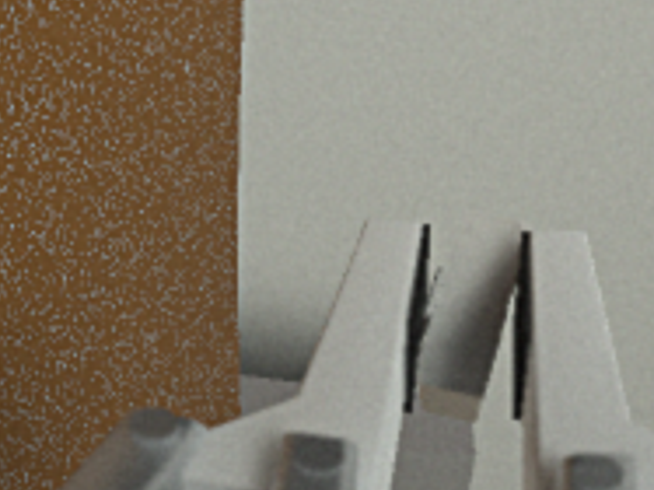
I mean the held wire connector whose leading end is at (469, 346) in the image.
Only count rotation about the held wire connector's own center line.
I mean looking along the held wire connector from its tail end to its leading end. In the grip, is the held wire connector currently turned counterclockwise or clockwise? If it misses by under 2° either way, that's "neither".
clockwise
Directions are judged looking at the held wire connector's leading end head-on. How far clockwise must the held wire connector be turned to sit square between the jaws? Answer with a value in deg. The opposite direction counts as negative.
+10.6
